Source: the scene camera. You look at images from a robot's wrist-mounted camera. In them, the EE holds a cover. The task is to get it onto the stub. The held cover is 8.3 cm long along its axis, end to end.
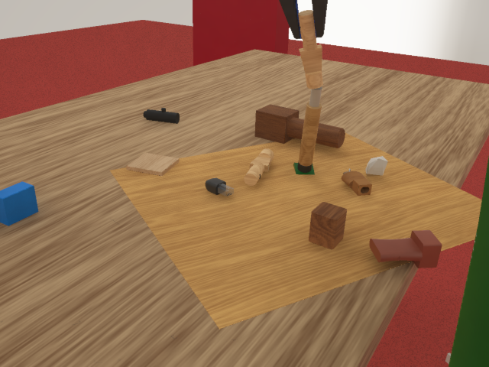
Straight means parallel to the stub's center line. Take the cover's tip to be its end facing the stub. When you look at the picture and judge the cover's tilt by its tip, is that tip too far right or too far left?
The tip is too far right.
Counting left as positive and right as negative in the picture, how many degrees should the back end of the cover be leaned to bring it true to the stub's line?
-14.2°
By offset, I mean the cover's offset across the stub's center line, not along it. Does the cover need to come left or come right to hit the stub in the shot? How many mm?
Right, 2.4 mm
